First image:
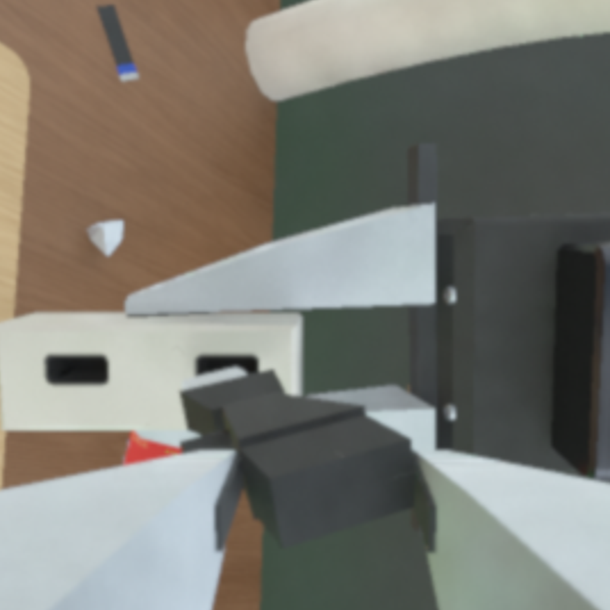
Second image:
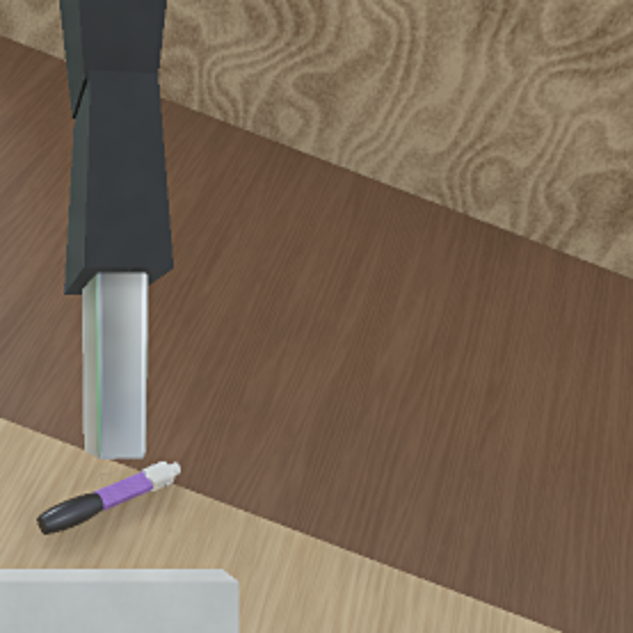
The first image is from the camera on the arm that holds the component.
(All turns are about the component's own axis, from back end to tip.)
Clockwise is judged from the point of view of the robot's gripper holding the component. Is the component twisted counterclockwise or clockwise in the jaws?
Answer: Counterclockwise

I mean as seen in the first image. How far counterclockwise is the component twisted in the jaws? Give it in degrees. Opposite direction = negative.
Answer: 10

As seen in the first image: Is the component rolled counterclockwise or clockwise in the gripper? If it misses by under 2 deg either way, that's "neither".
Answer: Counterclockwise
